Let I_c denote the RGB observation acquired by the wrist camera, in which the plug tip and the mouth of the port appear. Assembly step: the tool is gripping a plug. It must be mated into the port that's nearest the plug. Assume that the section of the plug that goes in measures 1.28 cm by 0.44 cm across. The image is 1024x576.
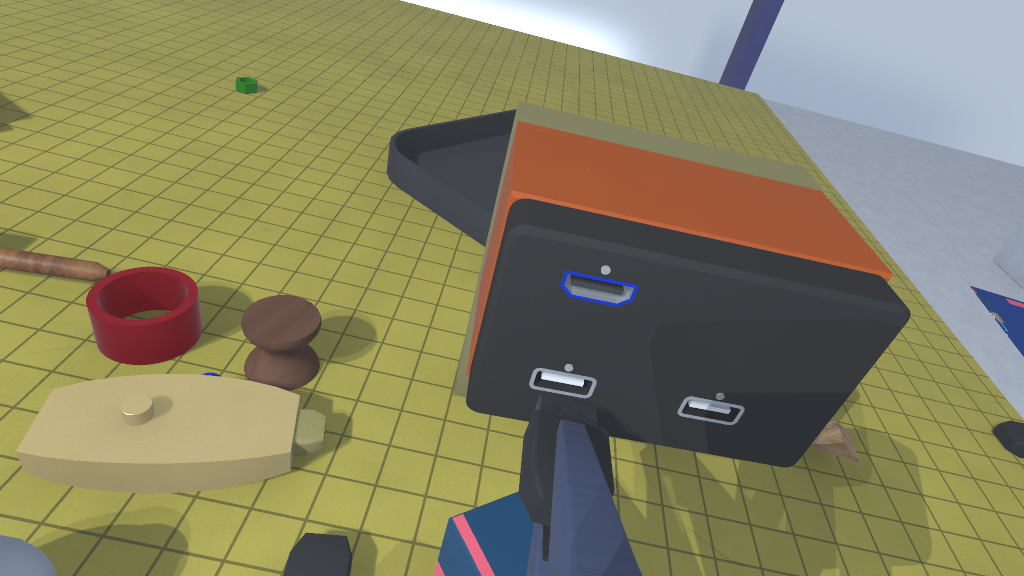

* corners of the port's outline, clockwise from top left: (537, 370), (593, 380), (587, 395), (532, 385)

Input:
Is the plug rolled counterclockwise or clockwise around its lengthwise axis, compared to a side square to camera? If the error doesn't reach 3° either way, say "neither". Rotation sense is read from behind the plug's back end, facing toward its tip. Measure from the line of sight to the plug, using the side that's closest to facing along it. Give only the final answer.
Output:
clockwise
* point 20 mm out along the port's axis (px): (565, 451)

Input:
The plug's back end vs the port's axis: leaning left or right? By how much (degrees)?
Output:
1° left
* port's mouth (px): (562, 383)
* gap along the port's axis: 9 mm
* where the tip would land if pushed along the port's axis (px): (564, 378)
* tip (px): (565, 407)
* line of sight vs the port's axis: 45°

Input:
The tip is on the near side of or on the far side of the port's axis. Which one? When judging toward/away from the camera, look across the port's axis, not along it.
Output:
near side

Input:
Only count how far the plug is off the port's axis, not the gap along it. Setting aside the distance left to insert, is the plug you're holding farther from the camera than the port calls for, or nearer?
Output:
Nearer

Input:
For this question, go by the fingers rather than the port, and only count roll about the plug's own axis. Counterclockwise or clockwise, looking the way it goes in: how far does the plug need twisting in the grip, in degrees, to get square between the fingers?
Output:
counterclockwise, 5 degrees

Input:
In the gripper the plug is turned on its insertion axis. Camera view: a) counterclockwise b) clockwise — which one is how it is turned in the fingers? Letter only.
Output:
b

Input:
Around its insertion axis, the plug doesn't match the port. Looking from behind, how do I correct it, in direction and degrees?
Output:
Counter-clockwise by 5°

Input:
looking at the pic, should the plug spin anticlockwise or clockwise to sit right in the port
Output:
anticlockwise

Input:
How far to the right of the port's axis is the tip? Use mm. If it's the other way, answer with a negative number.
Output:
0

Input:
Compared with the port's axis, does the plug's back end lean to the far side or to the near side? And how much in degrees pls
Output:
10° to the near side

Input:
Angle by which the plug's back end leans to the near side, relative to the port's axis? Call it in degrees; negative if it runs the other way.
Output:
10
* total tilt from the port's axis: 10°
